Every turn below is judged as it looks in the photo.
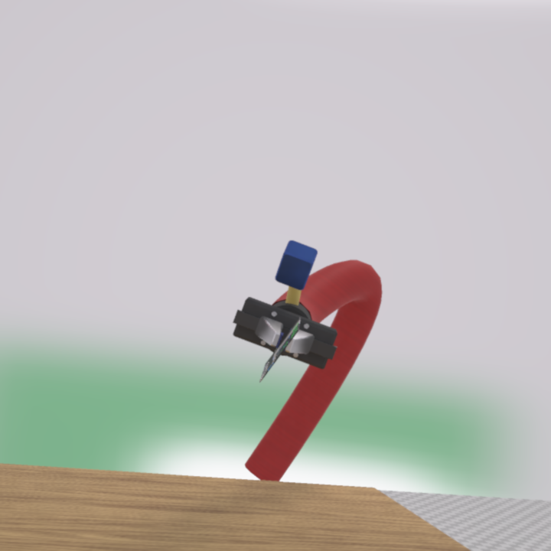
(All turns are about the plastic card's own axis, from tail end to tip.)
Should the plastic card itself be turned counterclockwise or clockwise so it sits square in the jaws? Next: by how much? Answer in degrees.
Counterclockwise, 16 deg
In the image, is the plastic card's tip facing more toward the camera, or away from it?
Toward
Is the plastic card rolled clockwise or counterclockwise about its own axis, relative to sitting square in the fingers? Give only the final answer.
Clockwise
